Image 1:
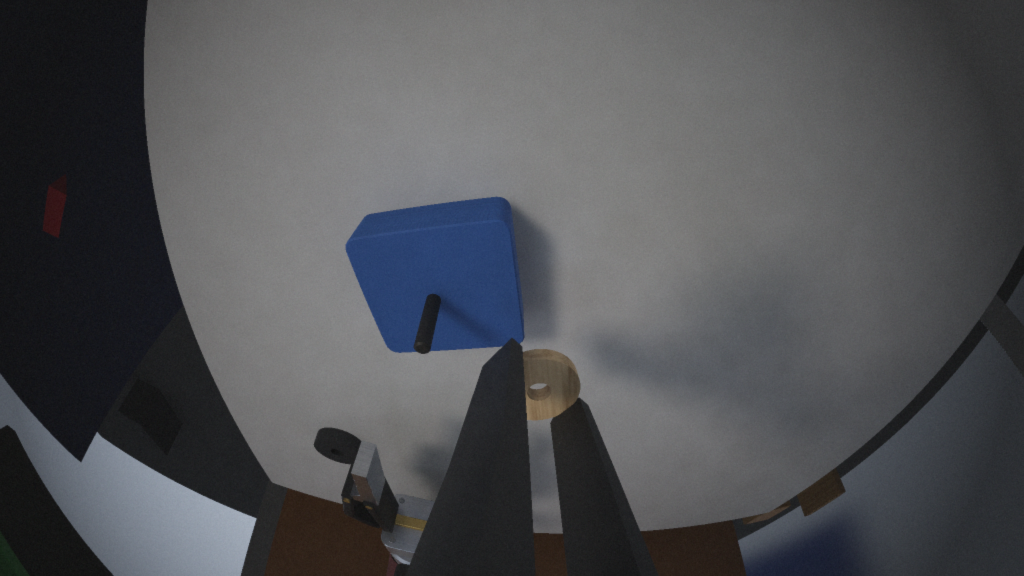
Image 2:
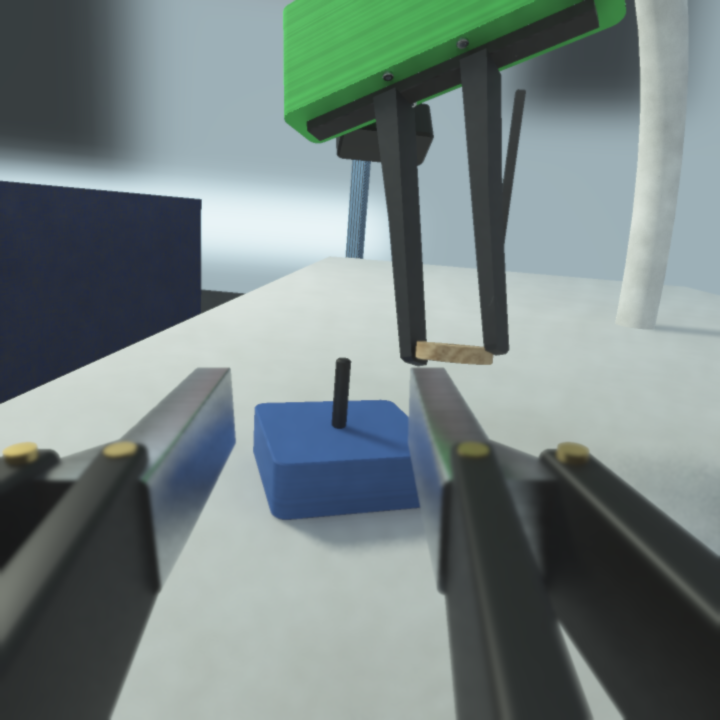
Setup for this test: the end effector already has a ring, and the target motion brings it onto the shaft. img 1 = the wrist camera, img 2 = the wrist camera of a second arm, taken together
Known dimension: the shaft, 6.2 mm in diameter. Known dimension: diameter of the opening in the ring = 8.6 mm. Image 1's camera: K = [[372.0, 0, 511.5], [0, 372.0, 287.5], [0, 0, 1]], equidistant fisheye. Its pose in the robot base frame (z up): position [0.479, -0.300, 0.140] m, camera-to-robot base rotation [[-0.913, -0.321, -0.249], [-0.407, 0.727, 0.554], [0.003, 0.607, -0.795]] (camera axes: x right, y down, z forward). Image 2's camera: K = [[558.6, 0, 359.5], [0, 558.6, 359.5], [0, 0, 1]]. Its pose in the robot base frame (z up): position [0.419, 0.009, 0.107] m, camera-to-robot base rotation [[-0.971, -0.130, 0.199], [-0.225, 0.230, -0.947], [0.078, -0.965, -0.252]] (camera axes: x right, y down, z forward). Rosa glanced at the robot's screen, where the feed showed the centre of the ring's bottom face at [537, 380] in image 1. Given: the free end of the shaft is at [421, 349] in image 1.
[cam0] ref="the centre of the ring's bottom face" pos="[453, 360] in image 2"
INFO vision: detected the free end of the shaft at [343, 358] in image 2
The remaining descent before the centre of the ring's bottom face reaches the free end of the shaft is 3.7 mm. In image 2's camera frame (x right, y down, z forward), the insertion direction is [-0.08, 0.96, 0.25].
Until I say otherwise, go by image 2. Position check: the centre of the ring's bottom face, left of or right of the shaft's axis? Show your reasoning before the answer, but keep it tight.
Leading end at [453, 360], shaft at [343, 358]
Gap along the axis ≈ 3.7 mm
Pushed straight on, it lands at [452, 369]
Its miss has a component of 109.4 px right
Scale that way ≈ 2.53 px/mm
Offset = 109.4 / 2.53 = 43.2 mm
=> right

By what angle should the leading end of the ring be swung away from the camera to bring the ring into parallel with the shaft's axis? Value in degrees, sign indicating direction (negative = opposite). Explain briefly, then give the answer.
Leading end at [453, 360]
10 mm back along its center line: [456, 335]
If it were straight, that would be at [456, 335]
The difference has a component of 1.0 px away from the camera
At about 0.56 px/mm, that's 1.0 / 0.56 = 1.8 mm
Its back end leans asin(1.8 / 10) = 10° that way, so its leading end points toward the camera
=> 10

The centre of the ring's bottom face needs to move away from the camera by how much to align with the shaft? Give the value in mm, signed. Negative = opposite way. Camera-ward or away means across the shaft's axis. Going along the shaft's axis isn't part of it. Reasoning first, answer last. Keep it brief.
Image 2: leading end at [453, 360], shaft at [343, 358]
Image 1: leading end at [537, 380], shaft at [421, 349]
Let g be the gap along the axis, d the offset away from image 2's camera, and s the offset to the right in image 2
s ≈ 43.2 mm
In image 2 it looks 2.4 mm out along the axis: 0.97 g + 0.25 d - 0.03 s = 2.4
In image 1 it looks 1.9 mm out along the axis: 0.75 g - 0.66 d - 0.03 s = 1.9
Solving: g = 3.9 mm, d = -0.4 mm
=> 0.4
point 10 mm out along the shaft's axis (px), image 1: [416, 371]
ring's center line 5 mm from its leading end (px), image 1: [538, 389]
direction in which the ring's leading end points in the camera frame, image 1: [-0.04, -0.46, 0.89]
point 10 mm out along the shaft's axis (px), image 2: [345, 334]
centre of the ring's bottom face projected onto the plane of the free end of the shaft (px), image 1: [536, 372]

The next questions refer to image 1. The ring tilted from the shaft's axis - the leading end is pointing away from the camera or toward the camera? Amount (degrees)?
away, 10°

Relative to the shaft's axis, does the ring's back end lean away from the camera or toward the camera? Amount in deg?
toward, 10°
